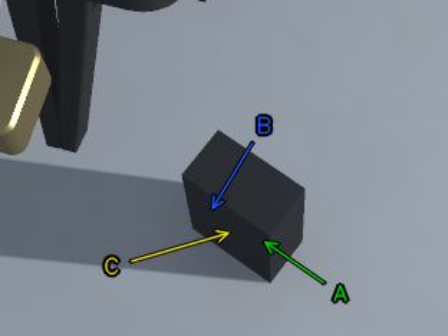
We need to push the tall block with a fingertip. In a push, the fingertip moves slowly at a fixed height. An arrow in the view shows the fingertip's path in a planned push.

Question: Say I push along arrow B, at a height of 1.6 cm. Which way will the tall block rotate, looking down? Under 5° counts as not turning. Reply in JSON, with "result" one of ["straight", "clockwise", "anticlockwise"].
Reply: {"result": "anticlockwise"}

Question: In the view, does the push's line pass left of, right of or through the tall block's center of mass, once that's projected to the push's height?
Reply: Left of it

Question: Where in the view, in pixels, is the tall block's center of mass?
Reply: [245, 209]

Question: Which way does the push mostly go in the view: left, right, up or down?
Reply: down

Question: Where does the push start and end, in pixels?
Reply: From [252, 142] to [212, 208]
